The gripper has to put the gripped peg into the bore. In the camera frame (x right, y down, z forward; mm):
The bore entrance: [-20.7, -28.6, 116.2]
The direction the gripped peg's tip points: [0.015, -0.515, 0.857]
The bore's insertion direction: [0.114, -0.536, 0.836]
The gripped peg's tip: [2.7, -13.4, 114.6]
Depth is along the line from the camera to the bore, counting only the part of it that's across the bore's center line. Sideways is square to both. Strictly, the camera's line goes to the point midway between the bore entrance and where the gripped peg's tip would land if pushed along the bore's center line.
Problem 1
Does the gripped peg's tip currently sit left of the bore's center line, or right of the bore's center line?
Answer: Right

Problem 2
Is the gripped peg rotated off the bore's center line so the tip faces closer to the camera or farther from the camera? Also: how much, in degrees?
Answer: Farther, 4°

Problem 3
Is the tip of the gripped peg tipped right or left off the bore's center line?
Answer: Left

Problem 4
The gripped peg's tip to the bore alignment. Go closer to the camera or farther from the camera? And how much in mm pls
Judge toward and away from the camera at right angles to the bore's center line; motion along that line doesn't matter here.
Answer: 0 mm
